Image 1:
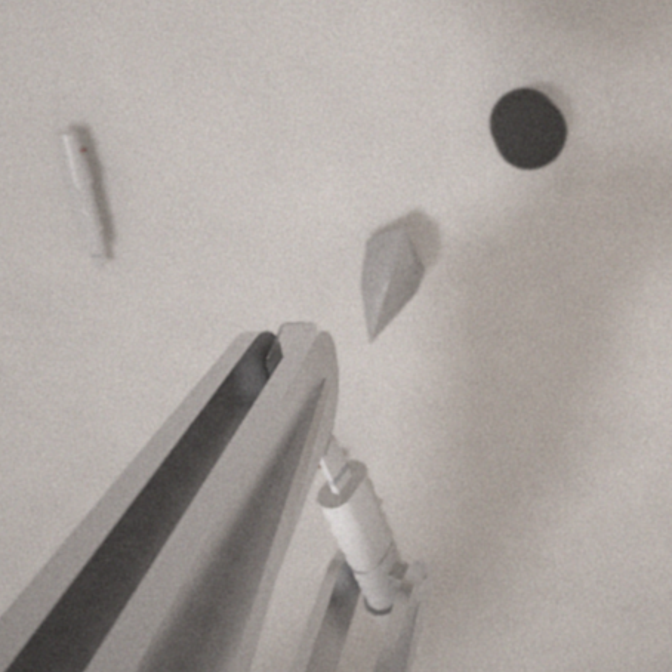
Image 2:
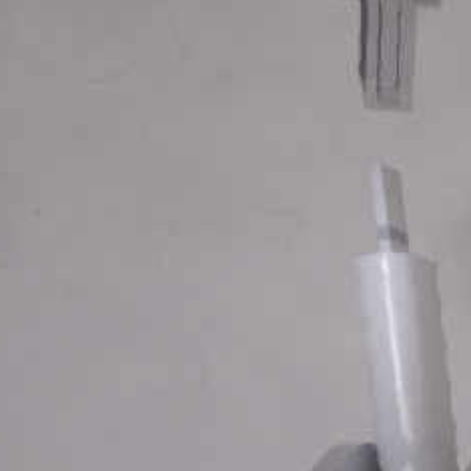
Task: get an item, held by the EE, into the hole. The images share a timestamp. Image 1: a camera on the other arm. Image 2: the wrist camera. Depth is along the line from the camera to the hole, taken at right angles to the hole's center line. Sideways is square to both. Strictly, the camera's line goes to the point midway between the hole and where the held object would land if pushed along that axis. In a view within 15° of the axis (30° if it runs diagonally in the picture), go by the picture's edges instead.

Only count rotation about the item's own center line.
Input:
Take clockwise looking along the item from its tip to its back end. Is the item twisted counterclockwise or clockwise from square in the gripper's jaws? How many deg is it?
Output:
Clockwise, 7.3°
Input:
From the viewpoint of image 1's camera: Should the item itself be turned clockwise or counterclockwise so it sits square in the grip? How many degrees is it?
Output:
Counterclockwise, 7.3°
